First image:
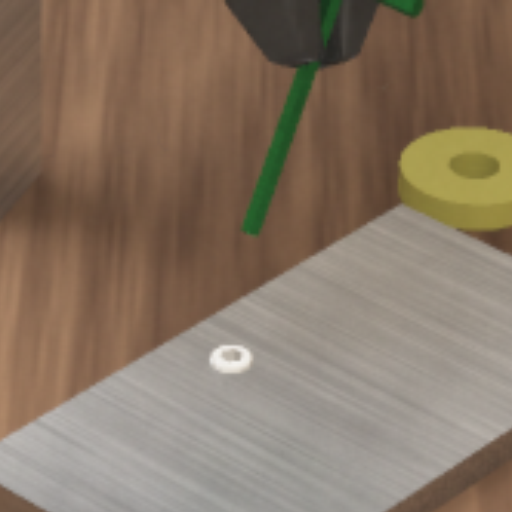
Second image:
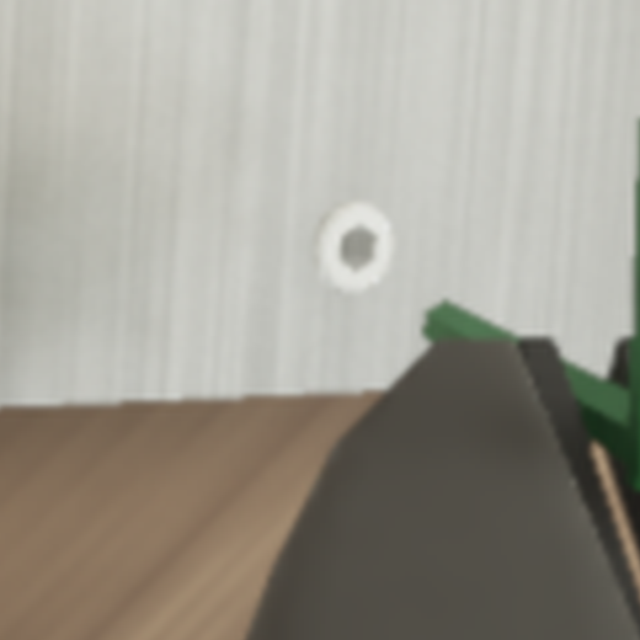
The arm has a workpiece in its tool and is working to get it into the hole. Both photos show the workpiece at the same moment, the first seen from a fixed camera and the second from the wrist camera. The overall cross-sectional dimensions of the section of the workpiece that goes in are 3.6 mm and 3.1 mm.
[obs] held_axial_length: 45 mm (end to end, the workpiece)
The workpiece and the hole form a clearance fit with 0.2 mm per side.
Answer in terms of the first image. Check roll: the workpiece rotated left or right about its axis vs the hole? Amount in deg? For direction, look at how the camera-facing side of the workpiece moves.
Hard to tell from this view: somewhere between 24 degrees left and 7 degrees right. A closer look or another angle would help.

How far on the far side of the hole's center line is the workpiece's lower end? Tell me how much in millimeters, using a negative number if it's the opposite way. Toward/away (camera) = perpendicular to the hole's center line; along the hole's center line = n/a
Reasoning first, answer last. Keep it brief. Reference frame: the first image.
The first image: tip at (249, 232), hole at (231, 355)
The second image: tip at (444, 324), hole at (358, 247)
Let g be the gap along the axis, d the offset away from the first image's camera, and s the offset to the right in the first image
s ≈ 2.2 mm
In the first image it looks 19.8 mm out along the axis: 0.83 g + 0.55 d = 19.8
In the second image it looks 6.7 mm out along the axis: 0.6 g - 0.51 d - 0.62 s = 6.7
Solving: g = 19.3 mm, d = 6.9 mm
=> 6.9

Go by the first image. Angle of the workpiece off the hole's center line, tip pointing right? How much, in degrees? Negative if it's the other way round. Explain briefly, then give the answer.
Tip at (249, 232)
30 mm back along its center line: (312, 55)
If it were straight, that would be at (256, 67)
The difference has a component of 55.7 px right
At about 6.35 px/mm, that's 55.7 / 6.35 = 8.8 mm
Its tail end leans asin(8.8 / 30) = 17° that way, so its tip points left
=> -17

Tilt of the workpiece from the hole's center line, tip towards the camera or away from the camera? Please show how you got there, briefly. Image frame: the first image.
If it were straight, the workpiece would be seen about 58° from end-on
It's seen about 78° from end-on
Its tail end leans 78 - 58 = 20° away from the camera, so its tip points towards the camera
=> towards
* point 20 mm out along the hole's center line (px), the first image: (235, 250)
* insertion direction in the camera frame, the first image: [0.01, 0.75, 0.66]
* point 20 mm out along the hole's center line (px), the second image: (533, 283)
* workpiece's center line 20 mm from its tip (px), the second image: (526, 370)
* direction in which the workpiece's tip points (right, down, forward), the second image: [0.00, -0.10, 0.99]
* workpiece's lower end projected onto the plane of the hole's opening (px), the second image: (283, 284)
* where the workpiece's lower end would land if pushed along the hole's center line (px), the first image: (245, 332)

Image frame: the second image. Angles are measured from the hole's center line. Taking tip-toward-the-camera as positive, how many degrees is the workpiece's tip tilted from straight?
-25 degrees
